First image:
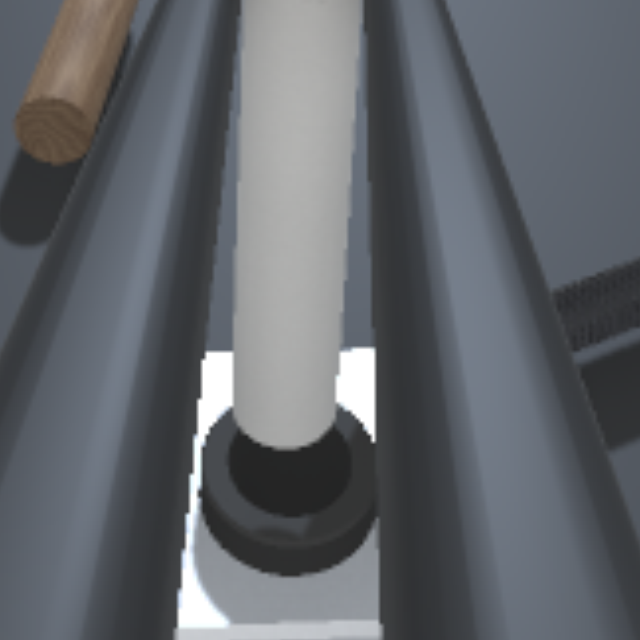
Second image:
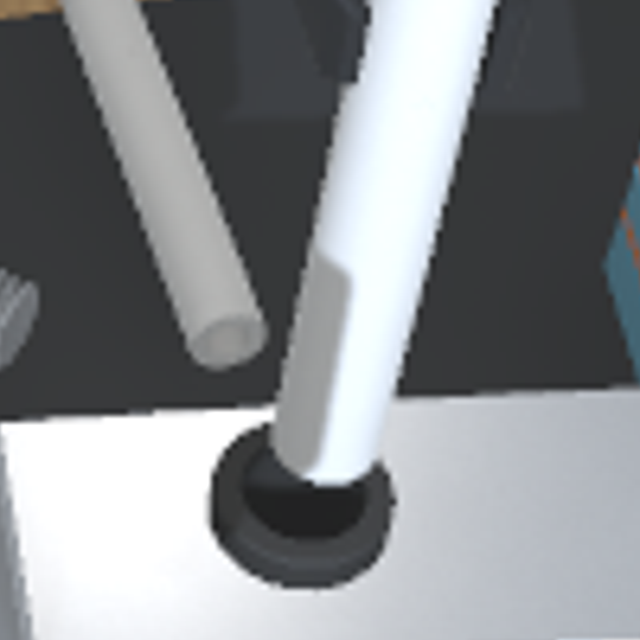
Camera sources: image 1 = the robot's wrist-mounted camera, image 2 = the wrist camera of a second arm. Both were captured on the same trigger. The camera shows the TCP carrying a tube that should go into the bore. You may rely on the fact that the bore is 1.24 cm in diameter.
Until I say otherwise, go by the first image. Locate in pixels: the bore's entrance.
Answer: (290, 460)
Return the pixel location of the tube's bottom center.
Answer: (284, 402)
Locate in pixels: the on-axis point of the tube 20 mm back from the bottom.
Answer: (291, 238)
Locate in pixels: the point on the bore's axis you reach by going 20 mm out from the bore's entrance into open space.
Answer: (298, 301)
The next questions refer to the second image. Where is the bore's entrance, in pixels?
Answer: (304, 489)
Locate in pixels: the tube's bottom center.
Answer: (324, 440)
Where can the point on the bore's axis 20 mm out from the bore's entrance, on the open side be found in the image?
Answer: (335, 355)
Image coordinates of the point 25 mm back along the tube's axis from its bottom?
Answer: (367, 262)
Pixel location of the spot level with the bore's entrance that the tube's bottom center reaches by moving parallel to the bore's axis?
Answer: (313, 488)
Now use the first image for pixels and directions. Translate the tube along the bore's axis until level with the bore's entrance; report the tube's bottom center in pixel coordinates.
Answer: (281, 460)
